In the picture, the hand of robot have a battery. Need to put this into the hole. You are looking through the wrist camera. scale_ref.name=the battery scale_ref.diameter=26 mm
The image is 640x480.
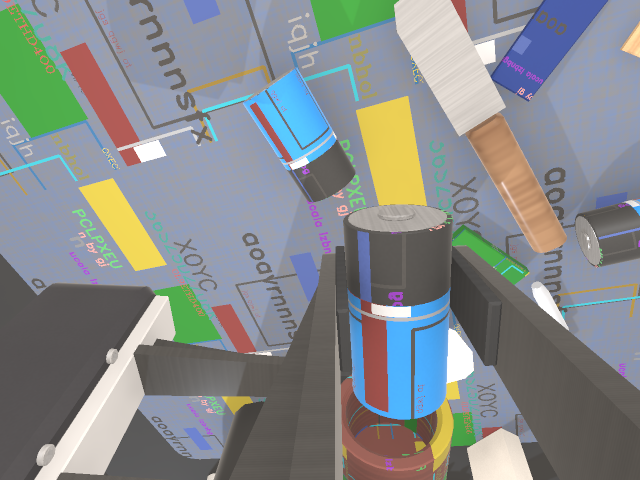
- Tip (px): (398, 385)
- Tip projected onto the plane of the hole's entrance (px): (397, 408)
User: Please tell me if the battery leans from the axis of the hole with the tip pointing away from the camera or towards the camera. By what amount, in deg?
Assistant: 10 degrees towards
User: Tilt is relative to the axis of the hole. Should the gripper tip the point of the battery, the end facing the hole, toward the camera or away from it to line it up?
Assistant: Away from it
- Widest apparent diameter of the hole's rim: 93 px
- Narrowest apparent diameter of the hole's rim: 78 px
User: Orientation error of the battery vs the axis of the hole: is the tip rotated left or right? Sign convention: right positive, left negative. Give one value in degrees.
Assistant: +2
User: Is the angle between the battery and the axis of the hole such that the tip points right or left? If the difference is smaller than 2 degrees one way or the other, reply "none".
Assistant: none
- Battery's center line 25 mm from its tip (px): (397, 307)
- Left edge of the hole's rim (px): (345, 404)
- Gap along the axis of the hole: 10 mm
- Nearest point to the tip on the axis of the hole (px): (390, 386)
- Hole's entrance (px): (390, 409)
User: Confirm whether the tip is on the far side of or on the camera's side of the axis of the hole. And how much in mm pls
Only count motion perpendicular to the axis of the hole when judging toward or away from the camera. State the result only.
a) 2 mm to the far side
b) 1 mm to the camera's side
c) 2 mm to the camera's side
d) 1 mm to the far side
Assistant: d
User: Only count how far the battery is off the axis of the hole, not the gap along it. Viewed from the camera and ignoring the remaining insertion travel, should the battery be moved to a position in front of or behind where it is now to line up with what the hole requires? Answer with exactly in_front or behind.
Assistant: in_front
